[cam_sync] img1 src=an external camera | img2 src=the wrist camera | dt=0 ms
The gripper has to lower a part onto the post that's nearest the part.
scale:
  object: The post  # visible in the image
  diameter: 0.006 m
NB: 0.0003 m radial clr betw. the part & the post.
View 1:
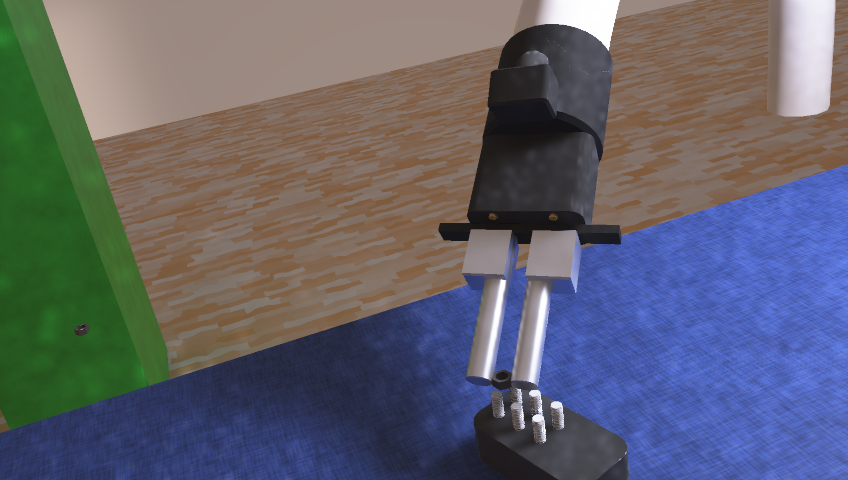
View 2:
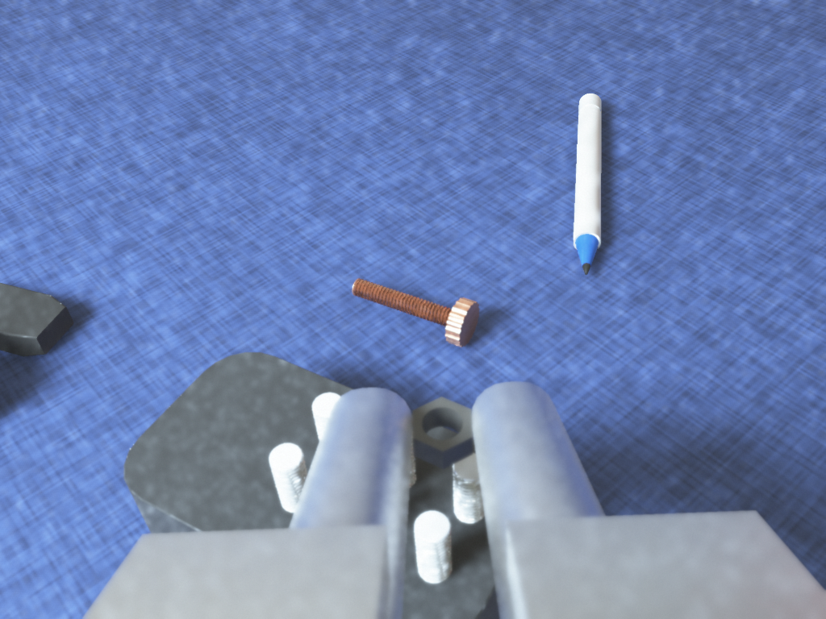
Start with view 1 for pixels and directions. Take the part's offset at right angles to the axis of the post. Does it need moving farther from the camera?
Yes.
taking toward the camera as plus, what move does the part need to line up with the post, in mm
-2 mm
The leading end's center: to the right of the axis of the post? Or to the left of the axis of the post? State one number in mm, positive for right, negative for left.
4
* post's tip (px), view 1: (496, 394)
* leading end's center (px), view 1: (503, 384)
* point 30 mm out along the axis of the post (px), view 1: (489, 345)
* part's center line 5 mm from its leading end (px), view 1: (501, 376)
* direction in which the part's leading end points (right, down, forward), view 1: [0.17, 0.90, 0.41]
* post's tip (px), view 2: (469, 466)
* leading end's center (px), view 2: (442, 442)
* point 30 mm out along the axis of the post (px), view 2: (468, 345)
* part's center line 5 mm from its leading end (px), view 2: (442, 423)
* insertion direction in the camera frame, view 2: [0.05, 0.72, 0.69]
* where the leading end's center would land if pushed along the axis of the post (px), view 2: (443, 466)
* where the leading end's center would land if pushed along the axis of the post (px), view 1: (504, 394)
